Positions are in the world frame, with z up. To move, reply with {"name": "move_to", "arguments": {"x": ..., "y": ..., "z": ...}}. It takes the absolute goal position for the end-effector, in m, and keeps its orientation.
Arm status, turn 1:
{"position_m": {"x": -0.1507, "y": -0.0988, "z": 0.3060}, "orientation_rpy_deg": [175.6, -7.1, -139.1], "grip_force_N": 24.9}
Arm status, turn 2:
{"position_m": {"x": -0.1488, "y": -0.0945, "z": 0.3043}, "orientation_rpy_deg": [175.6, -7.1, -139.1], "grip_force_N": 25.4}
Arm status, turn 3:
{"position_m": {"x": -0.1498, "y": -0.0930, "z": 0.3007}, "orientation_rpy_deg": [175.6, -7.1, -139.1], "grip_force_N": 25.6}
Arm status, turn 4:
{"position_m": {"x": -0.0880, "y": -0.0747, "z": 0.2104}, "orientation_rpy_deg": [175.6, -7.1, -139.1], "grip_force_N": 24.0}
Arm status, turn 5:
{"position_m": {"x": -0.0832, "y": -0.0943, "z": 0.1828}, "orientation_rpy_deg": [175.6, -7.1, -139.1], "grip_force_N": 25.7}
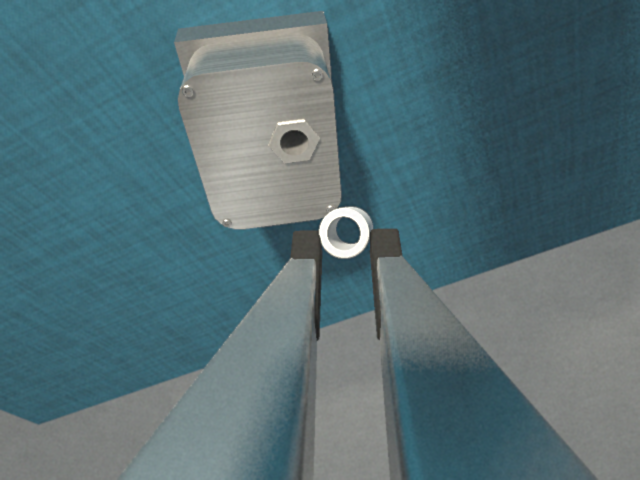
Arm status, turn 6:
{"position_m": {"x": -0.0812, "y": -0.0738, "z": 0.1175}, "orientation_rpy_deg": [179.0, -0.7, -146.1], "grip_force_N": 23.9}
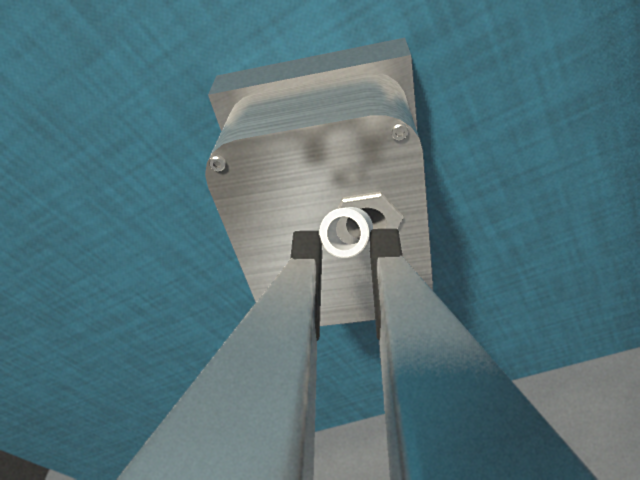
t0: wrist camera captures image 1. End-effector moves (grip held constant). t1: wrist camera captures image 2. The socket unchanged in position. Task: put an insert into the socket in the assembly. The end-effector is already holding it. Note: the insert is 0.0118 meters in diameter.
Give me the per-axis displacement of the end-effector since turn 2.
{"x": 0.0676, "y": 0.0207, "z": -0.1868}

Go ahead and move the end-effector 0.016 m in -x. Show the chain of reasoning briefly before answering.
Now at {"x": -0.0812, "y": -0.0738, "z": 0.1175}
Move by {"x": -0.0160, "y": 0.0000, "z": 0.0000}
x: -0.0812 - 0.0160 = -0.0972
y: -0.0738 + 0.0000 = -0.0738
z: 0.1175 + 0.0000 = 0.1175
=> {"name": "move_to", "arguments": {"x": -0.0972, "y": -0.0738, "z": 0.1175}}
